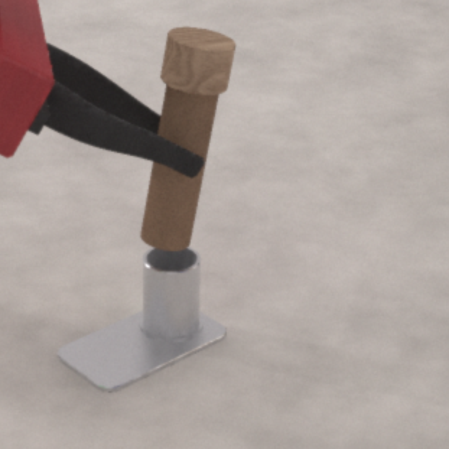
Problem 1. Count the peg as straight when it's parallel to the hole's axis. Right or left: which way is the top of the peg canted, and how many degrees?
Right, 9 degrees

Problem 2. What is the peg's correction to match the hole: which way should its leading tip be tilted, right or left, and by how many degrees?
Right, 9 degrees

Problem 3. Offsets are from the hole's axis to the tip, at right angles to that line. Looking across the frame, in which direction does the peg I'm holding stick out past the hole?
To the left.

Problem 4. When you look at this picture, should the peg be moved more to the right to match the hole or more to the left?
right

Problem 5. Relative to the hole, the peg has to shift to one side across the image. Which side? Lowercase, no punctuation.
right

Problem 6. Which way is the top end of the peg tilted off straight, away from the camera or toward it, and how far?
Away from the camera, 3 degrees

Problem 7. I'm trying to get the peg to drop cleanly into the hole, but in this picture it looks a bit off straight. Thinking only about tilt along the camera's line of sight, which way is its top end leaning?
Away from the camera

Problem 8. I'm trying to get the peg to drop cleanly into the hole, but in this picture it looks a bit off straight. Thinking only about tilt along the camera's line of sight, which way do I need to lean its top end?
Toward the camera
